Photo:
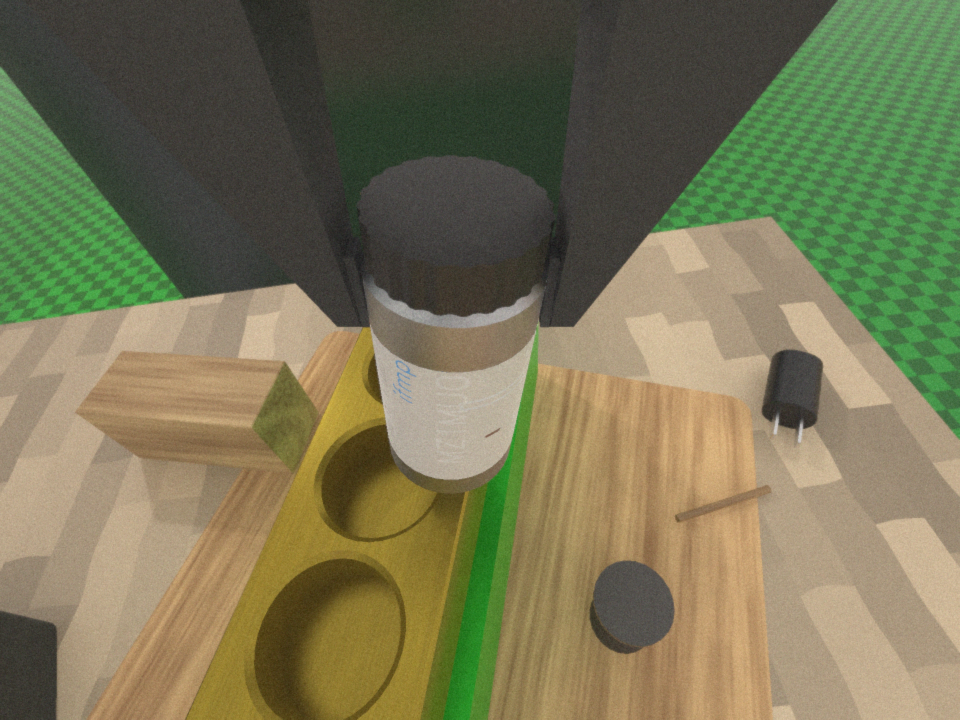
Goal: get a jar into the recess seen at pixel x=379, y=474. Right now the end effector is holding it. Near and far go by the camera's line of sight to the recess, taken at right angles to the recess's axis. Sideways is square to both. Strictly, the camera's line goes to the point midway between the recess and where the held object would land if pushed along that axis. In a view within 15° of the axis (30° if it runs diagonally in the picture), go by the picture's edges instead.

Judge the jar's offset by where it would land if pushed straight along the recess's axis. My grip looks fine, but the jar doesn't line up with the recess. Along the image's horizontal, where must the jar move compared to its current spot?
To the left of it.
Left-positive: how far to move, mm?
26.9 mm
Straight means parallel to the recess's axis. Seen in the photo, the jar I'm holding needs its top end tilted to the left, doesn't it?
Yes
